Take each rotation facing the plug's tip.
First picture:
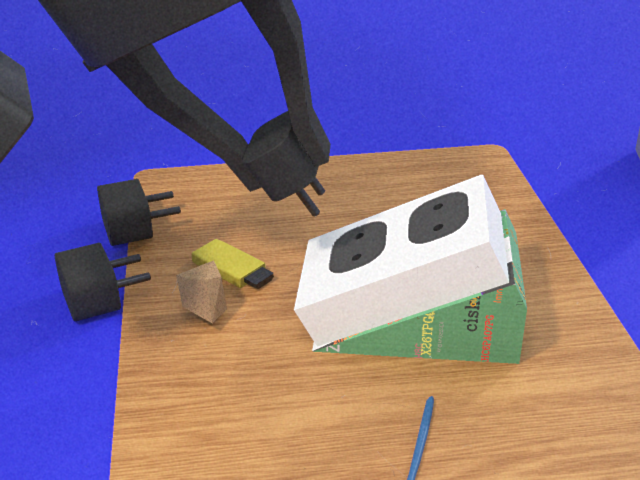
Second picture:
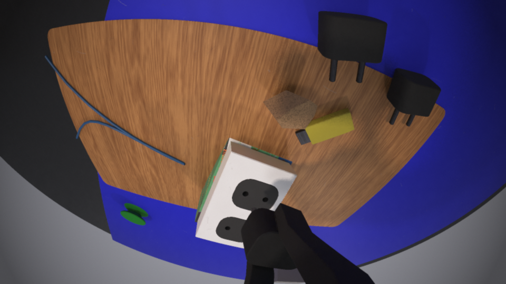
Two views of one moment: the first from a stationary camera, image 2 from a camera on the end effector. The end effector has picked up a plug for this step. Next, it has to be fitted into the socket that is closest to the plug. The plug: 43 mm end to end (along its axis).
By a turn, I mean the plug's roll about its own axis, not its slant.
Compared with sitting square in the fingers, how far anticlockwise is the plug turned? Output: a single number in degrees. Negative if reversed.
0
